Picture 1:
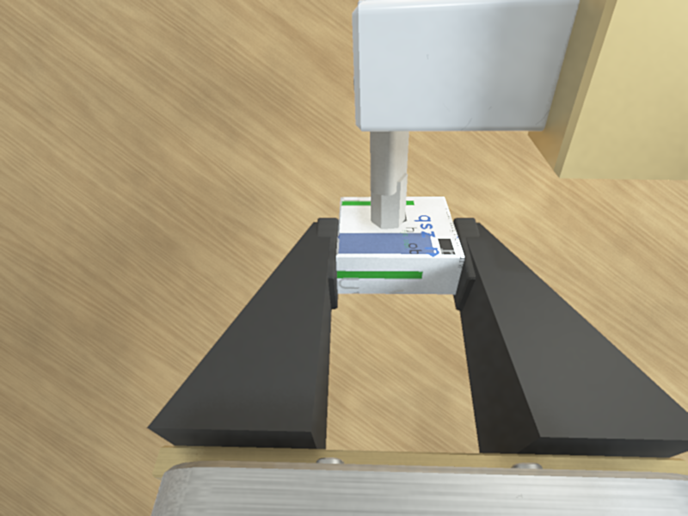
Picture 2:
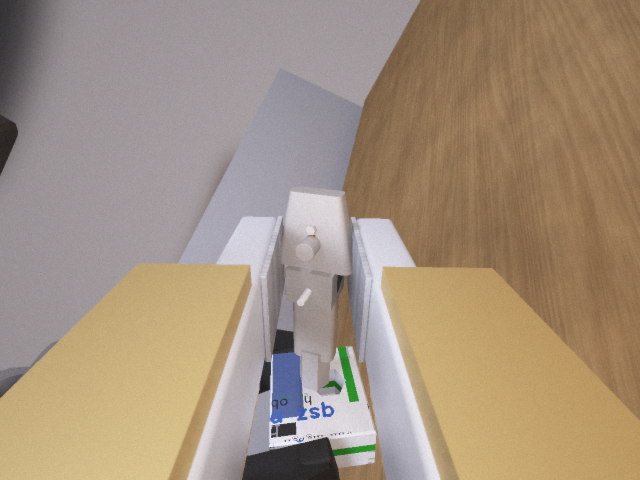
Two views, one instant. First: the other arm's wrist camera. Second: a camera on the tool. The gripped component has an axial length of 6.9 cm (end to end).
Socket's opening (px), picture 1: (389,215)
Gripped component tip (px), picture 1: (387,221)
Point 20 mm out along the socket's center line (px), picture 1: (393,160)
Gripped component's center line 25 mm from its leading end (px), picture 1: (389,145)
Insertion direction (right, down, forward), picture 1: [0.02, 0.77, 0.64]
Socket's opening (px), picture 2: (328,382)
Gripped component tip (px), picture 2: (314,379)
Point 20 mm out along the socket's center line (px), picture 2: (326,339)
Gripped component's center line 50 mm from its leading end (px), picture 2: (316,254)
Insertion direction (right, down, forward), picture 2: [0.03, 0.89, 0.45]
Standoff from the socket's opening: 1.2 mm
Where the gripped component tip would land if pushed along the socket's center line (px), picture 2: (314,381)
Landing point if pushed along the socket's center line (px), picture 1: (387,224)
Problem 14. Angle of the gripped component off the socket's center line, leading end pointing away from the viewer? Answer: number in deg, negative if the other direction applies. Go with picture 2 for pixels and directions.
-2
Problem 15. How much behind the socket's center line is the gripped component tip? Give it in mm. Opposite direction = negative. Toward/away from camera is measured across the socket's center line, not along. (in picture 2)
0.5
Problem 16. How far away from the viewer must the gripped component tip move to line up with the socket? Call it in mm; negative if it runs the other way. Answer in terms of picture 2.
-0.5
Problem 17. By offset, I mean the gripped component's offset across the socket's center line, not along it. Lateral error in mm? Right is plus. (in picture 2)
-4.8 mm
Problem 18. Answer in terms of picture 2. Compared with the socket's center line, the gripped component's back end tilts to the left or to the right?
Right
